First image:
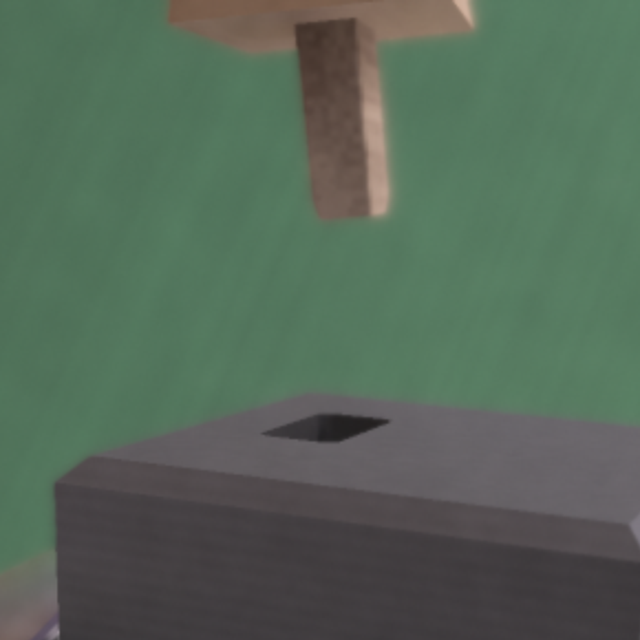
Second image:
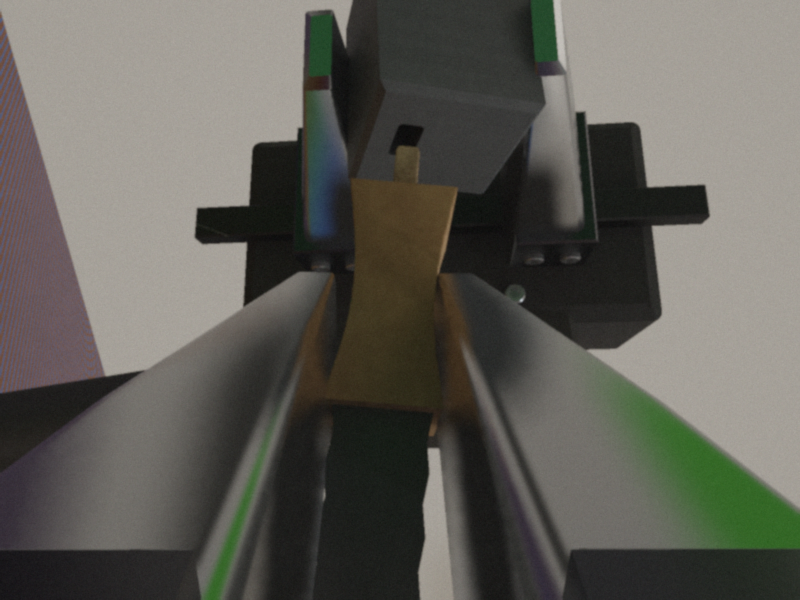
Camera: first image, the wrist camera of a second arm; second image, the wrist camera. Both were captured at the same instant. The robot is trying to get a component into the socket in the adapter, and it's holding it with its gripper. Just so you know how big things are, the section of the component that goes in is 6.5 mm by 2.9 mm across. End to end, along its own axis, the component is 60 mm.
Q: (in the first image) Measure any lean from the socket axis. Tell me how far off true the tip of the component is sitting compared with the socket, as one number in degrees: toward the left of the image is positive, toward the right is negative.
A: -7°
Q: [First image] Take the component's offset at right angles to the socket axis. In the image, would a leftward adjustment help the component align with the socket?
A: Yes
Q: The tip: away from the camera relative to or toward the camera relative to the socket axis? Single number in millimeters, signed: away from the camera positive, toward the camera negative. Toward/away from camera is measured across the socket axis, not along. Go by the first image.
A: 8.1
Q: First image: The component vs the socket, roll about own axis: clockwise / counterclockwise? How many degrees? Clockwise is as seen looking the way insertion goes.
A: counterclockwise, 14°
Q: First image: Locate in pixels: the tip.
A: x=354, y=217
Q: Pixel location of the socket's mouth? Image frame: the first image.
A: x=328, y=427
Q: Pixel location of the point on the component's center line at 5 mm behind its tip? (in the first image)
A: x=344, y=108
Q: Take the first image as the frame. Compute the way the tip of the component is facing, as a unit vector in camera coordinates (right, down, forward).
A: [0.08, 0.94, 0.33]
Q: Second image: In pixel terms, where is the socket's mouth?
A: x=405, y=141
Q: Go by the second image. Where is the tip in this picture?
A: x=407, y=159
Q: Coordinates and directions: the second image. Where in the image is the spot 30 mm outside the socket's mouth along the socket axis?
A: x=416, y=334
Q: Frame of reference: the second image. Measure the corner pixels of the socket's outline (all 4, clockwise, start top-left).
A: x=399, y=123, x=425, y=126, x=411, y=157, x=387, y=154
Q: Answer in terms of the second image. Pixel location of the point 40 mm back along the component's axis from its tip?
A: x=377, y=480
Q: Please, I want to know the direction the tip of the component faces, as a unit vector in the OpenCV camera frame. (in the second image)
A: [0.08, -0.92, 0.37]
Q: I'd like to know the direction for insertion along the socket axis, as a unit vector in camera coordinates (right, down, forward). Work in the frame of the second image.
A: [-0.04, -0.92, 0.38]
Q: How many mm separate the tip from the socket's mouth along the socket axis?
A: 9.0 mm
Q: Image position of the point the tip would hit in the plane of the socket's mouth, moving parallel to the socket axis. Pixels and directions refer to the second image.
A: x=404, y=103
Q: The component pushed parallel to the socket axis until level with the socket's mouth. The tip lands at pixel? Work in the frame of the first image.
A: x=348, y=400
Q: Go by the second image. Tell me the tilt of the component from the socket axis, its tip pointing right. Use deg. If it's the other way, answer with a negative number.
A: 7
